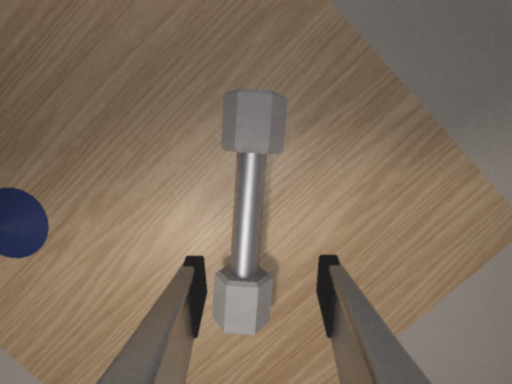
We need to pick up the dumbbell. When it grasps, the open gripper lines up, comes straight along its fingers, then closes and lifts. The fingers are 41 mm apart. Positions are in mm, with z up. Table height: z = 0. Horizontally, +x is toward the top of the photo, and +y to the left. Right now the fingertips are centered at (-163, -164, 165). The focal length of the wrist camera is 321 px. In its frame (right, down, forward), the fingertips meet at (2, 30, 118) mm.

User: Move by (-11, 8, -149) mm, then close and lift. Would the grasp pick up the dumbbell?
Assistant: Yes.
